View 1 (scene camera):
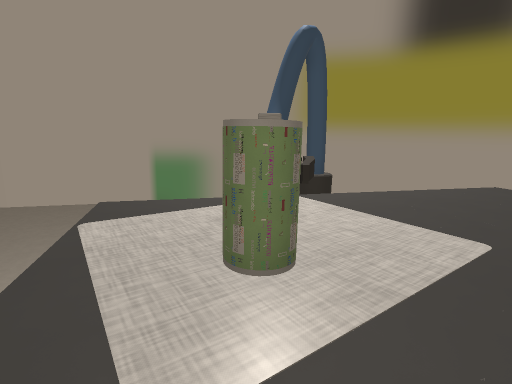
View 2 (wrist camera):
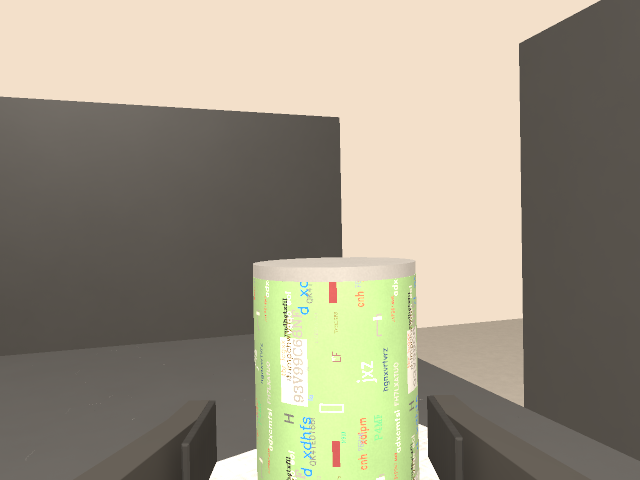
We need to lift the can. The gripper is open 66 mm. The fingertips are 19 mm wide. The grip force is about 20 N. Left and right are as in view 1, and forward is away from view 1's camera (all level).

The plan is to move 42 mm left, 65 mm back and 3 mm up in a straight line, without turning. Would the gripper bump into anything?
Yes
